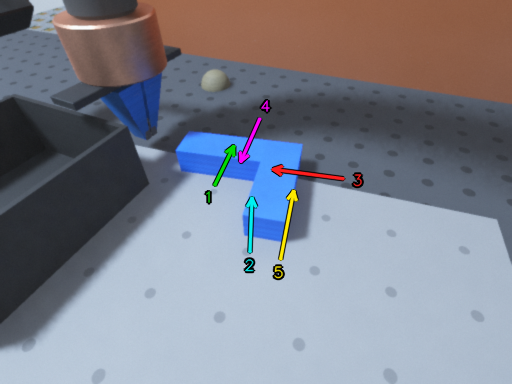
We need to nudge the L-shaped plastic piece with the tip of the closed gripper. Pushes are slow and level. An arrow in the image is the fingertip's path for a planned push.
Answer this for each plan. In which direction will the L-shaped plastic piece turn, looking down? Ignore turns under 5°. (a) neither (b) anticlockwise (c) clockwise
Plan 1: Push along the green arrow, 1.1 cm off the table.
c
